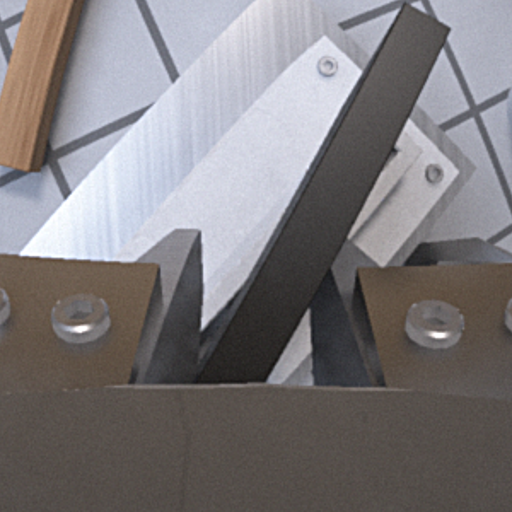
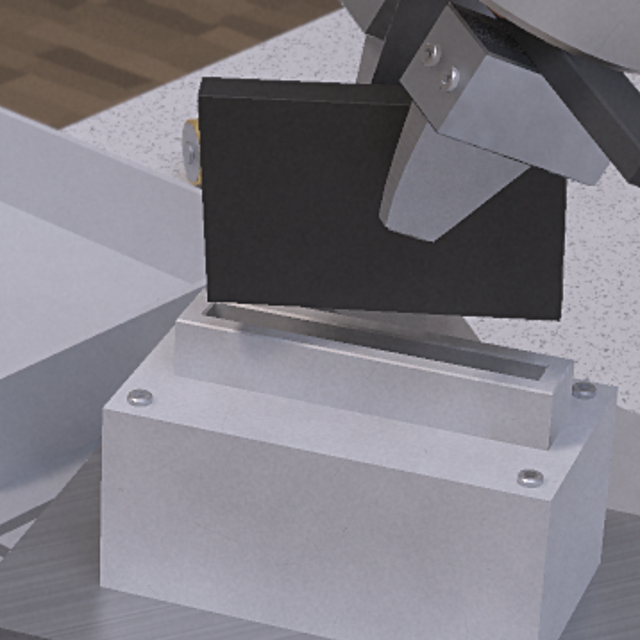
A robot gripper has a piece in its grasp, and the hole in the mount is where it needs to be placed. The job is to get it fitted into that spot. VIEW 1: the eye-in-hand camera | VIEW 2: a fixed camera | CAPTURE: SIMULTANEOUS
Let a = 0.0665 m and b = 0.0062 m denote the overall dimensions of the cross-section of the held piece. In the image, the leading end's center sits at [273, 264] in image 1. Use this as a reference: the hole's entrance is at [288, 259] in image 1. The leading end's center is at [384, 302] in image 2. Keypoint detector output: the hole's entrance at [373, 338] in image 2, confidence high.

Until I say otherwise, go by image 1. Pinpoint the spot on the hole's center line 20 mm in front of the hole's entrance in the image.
[313, 276]
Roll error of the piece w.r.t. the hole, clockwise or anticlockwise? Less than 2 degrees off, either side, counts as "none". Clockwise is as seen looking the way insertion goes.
Anticlockwise
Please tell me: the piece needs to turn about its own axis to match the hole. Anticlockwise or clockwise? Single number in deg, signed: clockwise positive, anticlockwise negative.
12
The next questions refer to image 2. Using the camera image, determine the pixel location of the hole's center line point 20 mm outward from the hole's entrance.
[379, 244]
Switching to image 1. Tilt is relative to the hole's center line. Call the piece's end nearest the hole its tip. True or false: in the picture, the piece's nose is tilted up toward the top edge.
False
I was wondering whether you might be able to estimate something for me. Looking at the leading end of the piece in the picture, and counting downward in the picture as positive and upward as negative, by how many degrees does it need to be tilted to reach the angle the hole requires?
-8°
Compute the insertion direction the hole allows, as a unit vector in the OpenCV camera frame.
[-0.19, 0.04, 0.98]
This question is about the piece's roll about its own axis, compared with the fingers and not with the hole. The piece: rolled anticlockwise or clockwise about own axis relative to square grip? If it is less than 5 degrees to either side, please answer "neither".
Clockwise
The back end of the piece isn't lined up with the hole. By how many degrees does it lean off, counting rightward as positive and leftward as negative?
-9°
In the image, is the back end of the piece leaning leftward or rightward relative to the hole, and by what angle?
Leftward, 9°
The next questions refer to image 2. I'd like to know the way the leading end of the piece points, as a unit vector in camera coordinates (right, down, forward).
[0.06, 0.75, 0.66]
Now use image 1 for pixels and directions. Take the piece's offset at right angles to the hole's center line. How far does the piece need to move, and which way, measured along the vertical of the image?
1 mm toward the bottom
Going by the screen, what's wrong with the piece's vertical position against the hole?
It's high
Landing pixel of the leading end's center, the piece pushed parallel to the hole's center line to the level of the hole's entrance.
[264, 256]
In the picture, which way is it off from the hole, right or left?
left
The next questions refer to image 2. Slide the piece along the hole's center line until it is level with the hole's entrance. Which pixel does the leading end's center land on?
[381, 351]
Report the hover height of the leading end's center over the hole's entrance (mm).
10 mm
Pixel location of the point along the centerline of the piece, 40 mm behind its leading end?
[383, 127]
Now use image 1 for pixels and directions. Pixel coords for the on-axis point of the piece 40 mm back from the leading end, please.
[286, 274]
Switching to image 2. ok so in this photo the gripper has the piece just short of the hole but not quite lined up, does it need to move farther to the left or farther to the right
farther to the left
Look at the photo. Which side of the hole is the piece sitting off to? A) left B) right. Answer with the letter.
B
